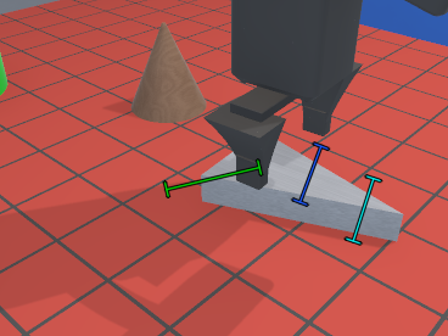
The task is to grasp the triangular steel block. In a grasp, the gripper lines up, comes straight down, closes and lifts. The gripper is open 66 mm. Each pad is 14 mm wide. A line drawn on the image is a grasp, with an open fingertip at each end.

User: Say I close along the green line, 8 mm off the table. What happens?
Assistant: A finger hits the triangular steel block on the way in.
